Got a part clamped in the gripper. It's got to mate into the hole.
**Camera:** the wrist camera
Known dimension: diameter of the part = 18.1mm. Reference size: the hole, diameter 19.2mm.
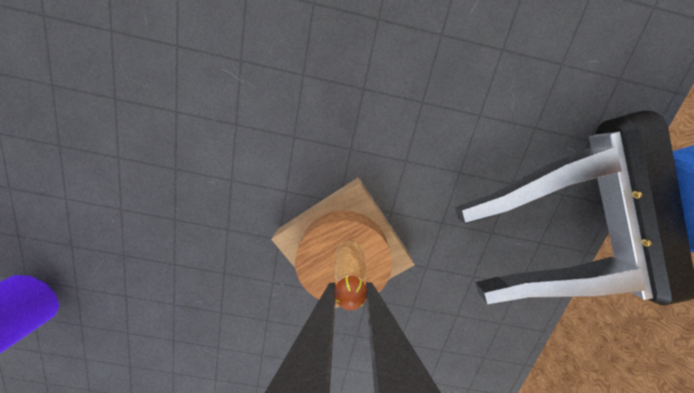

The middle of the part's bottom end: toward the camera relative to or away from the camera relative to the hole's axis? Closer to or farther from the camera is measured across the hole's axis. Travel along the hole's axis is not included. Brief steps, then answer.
Leading end at (350, 253), hole at (350, 252)
Gap along the axis ≈ 20.6 mm
Pushed straight in, it lands at (349, 238)
Its miss has a component of 13.7 px toward the camera
Scale that way ≈ 1.24 px/mm
Offset = 13.7 / 1.24 = 11.0 mm
So: toward
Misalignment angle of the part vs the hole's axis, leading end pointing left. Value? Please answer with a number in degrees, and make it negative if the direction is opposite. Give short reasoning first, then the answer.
Leading end at (350, 253)
30 mm back along its center line: (350, 282)
If it were straight, that would be at (350, 282)
The difference has a component of 0.1 px right
At about 1.9 px/mm, that's 0.1 / 1.9 = 0.1 mm
Its rear end leans asin(0.1 / 30) = 0° that way
So: 0
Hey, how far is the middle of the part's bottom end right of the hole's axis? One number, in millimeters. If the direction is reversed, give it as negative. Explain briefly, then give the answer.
Leading end at (350, 253), hole at (350, 252)
Gap along the axis ≈ 20.6 mm
Pushed straight in, it lands at (349, 238)
Its miss has a component of 0.1 px left
Scale that way ≈ 1.38 px/mm
Offset = 0.1 / 1.38 = 0.1 mm
So: -0.1
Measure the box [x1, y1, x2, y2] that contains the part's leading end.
[336, 241, 363, 264]
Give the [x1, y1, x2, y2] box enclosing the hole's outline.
[337, 240, 363, 263]
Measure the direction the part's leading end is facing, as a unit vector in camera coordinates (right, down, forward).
[0.00, -0.30, 0.95]
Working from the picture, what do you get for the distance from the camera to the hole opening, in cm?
19.1 cm
